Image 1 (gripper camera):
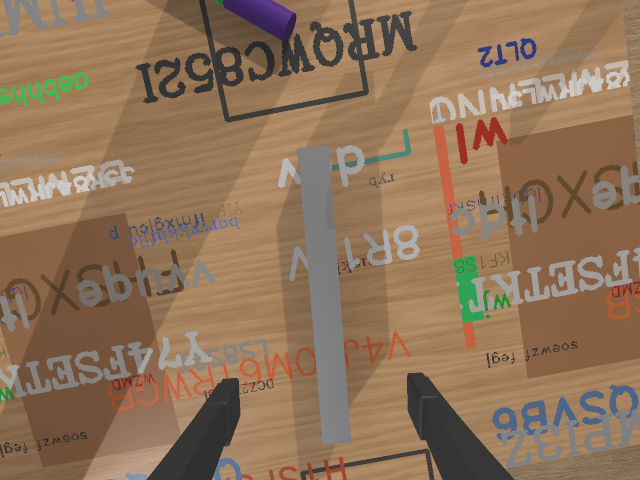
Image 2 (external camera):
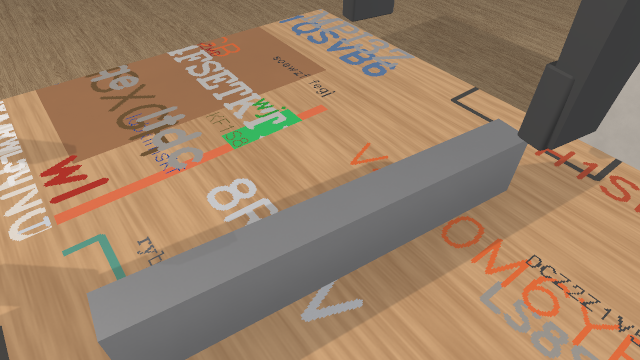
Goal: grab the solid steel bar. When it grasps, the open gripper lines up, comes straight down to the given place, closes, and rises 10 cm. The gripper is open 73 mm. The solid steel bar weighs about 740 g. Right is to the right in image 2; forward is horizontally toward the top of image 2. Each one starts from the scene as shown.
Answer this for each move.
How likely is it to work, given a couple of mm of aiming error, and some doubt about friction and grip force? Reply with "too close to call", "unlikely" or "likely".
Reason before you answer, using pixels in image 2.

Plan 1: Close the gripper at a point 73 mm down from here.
Open fingertips: (358, 171) and (465, 290)
Their height above the table: 8 mm
Way in: clear.
The fingers overlap it by 23 mm from their tips.
Width at the pads: 17 mm
Once gripped, the pads press on it head-on.
Weight: about 740 g
Center of mass: (348, 229), 26 mm horizontally from the middle of where it's gripped
The pads can hold that.
Answer: likely

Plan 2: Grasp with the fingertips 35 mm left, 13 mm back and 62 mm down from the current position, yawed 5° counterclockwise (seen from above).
Open fingertips: (274, 175) and (383, 303)
Their height above the table: 19 mm
Way in: clear.
The fingers overlap it by 13 mm from their tips.
Width at the pads: 17 mm
Once gripped, the pads press on it head-on.
Weight: about 740 g
Center of mass: (348, 229), 10 mm horizontally from the middle of where it's gripped
The pads can hold that.
Answer: likely
